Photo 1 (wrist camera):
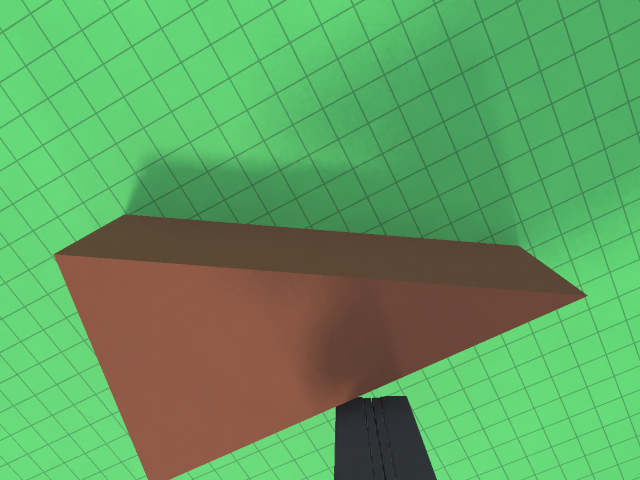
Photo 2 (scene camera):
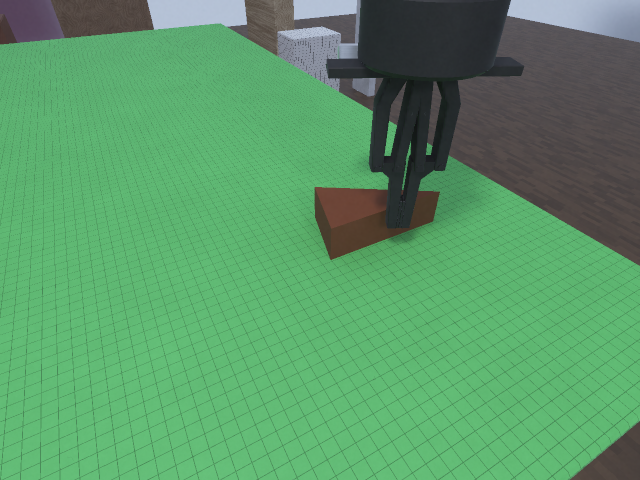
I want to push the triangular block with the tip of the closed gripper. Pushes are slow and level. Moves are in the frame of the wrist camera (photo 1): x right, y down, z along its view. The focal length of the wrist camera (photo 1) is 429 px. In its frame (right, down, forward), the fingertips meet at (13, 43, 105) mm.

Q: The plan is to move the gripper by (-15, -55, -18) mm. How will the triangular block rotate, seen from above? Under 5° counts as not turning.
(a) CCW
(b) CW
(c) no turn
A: a

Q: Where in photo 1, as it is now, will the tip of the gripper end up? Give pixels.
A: (305, 178)

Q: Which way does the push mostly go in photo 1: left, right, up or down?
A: up
